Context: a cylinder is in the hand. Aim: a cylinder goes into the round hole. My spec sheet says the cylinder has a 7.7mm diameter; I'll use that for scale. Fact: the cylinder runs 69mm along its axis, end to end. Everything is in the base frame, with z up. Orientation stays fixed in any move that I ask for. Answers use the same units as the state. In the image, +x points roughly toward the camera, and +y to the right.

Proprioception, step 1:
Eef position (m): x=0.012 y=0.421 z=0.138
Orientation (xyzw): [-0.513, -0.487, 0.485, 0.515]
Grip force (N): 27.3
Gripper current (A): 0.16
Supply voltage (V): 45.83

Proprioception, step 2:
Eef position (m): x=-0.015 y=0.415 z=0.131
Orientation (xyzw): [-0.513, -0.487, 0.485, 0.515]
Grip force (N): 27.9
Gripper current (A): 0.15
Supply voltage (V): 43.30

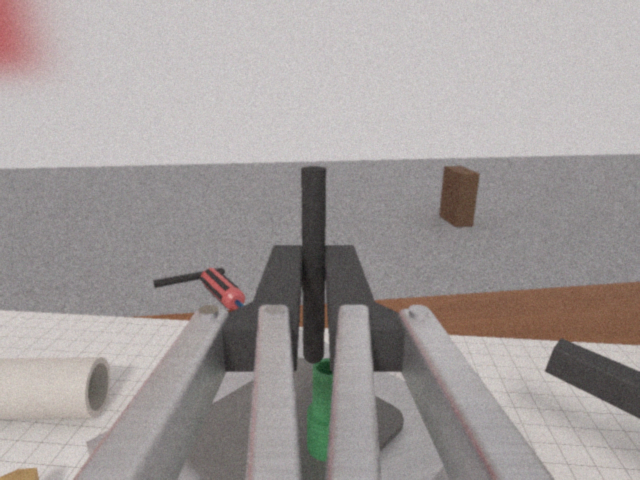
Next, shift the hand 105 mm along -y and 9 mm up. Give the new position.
x=-0.015 y=0.310 z=0.140
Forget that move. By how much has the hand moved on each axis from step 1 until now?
x=-0.027 y=-0.006 z=-0.007
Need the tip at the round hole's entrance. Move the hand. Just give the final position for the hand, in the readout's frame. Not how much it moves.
x=-0.020 y=0.421 z=0.125
